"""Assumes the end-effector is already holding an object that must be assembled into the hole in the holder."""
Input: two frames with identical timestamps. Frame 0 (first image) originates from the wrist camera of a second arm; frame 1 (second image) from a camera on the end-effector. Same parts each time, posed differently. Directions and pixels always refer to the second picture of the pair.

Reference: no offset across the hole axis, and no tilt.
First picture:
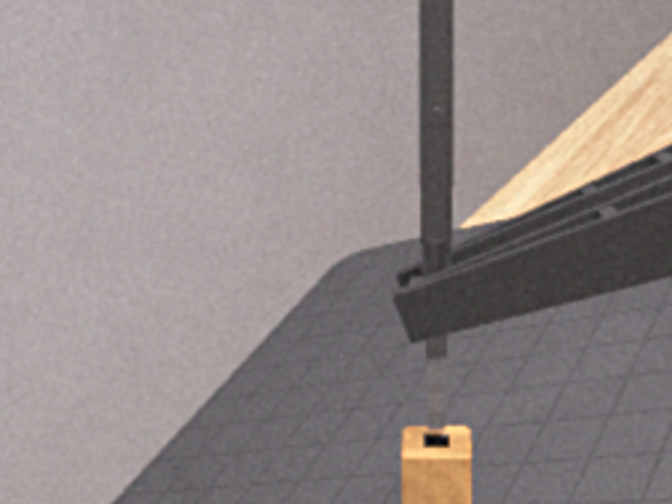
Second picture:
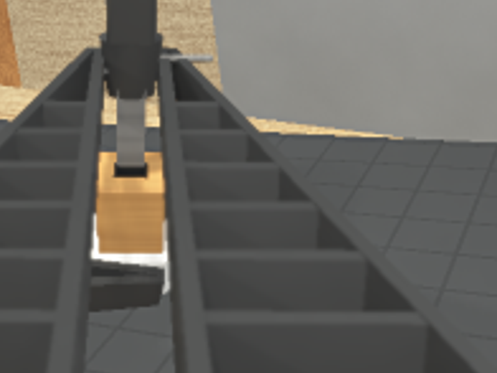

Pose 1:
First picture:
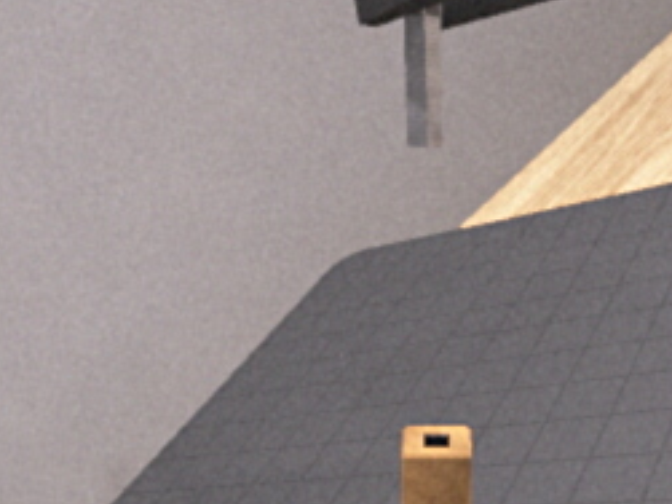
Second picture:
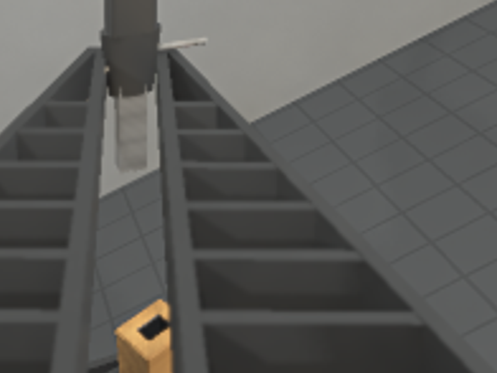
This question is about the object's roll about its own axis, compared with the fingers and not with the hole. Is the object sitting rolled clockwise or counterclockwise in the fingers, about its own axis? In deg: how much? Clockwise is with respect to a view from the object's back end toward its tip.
counterclockwise, 17°
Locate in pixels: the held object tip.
[131, 166]
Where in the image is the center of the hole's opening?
[154, 327]
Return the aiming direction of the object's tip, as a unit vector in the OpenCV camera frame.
[0.00, 0.88, 0.47]
